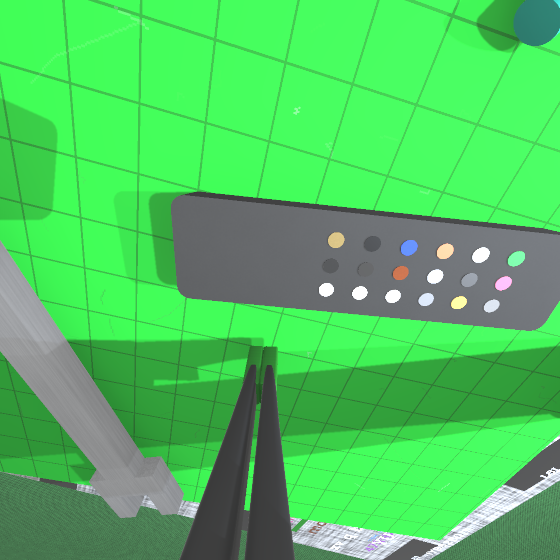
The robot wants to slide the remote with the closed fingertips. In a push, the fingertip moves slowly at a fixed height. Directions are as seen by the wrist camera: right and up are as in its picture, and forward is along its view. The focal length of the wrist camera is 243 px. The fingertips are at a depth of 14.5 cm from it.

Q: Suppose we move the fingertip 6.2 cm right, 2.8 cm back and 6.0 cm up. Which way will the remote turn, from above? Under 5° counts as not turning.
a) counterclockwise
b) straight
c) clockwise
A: b
